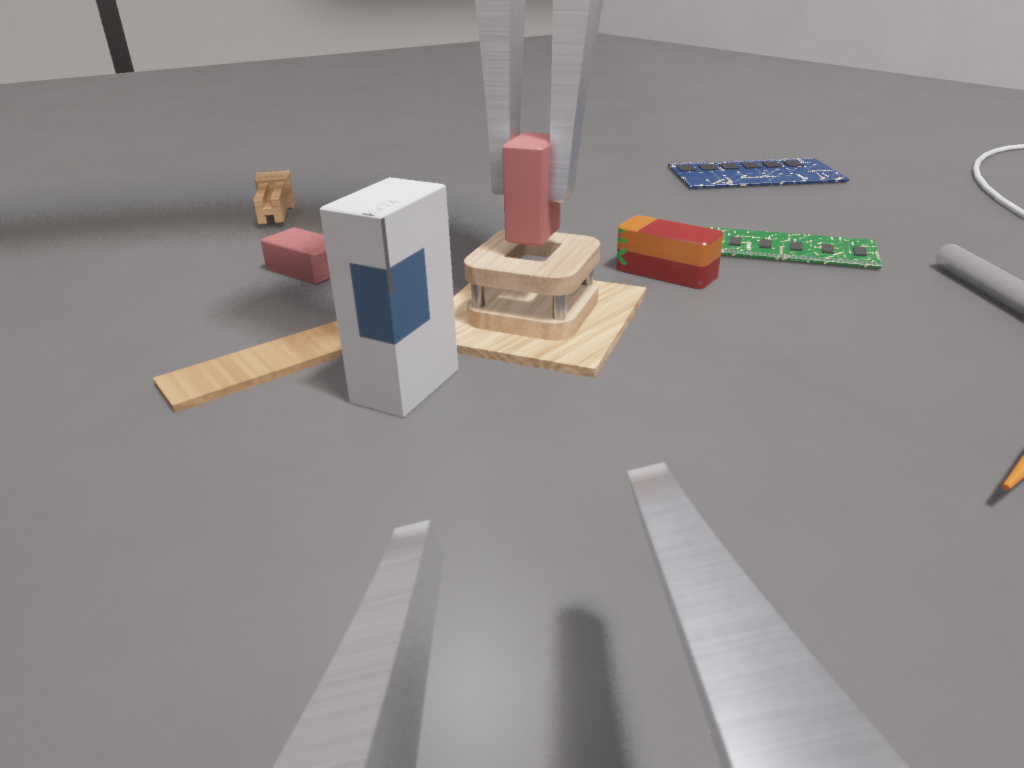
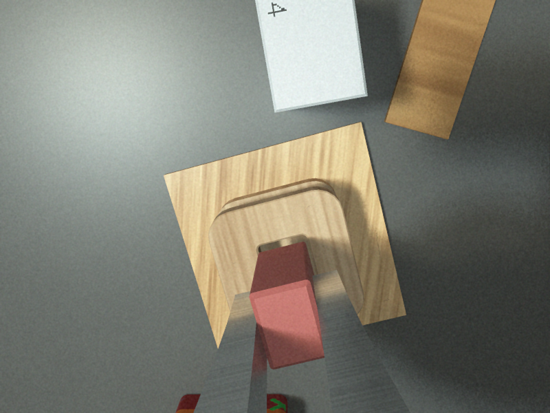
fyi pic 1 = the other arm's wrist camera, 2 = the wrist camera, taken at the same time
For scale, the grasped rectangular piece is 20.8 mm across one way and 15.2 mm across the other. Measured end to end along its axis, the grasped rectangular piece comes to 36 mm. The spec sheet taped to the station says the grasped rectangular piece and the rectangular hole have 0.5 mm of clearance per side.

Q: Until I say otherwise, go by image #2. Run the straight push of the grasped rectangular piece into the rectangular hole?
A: Yes. It's lined up and straight, so push it straight in.
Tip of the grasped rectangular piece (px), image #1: (533, 236)
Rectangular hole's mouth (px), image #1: (533, 249)
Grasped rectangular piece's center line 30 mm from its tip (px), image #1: (532, 156)
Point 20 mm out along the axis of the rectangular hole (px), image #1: (532, 197)
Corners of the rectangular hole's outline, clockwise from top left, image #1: (503, 256), (524, 237), (562, 242), (543, 261)
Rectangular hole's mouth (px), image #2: (290, 272)
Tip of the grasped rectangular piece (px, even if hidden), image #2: (289, 277)
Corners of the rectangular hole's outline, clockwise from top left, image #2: (256, 246), (305, 234), (322, 297), (274, 308)
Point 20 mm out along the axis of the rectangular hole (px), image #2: (289, 295)
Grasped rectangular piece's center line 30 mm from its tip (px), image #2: (289, 316)
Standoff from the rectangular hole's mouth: 5.2 mm
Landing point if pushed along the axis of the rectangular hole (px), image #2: (289, 271)
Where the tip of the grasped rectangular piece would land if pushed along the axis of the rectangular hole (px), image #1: (533, 249)
